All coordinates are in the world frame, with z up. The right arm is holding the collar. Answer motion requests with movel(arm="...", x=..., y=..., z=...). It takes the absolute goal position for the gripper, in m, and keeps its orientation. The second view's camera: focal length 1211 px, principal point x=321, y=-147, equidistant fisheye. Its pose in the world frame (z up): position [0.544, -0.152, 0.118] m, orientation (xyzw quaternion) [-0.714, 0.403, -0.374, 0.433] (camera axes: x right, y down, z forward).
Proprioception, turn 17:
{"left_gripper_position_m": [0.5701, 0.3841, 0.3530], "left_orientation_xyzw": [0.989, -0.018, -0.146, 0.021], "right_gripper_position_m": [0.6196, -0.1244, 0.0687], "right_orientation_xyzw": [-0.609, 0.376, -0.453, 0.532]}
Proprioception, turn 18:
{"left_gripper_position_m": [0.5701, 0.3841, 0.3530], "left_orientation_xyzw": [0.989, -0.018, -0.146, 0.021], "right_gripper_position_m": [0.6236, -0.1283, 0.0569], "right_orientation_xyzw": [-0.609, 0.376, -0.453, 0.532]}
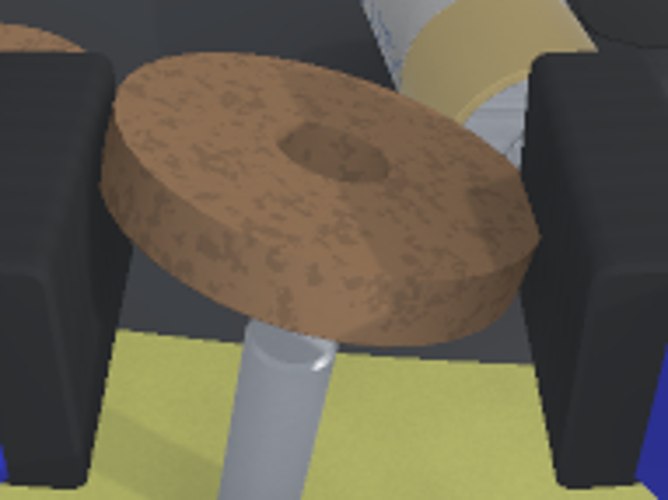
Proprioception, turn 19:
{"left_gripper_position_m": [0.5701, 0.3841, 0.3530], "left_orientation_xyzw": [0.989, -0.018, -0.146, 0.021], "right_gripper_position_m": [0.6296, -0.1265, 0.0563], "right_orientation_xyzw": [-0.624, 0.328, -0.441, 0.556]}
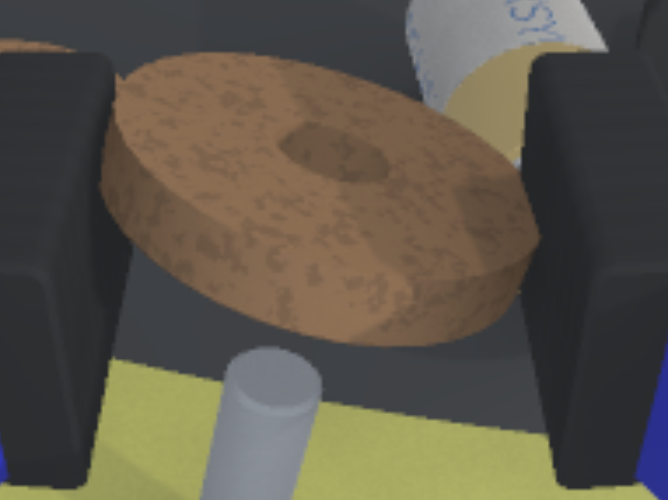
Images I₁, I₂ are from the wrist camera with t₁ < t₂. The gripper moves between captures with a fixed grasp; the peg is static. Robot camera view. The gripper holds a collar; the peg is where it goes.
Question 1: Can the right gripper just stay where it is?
movel(arm="right", x=0.6296, y=-0.1265, z=0.0563)
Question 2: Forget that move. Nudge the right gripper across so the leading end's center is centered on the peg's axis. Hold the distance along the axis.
movel(arm="right", x=0.6290, y=-0.1269, z=0.0563)
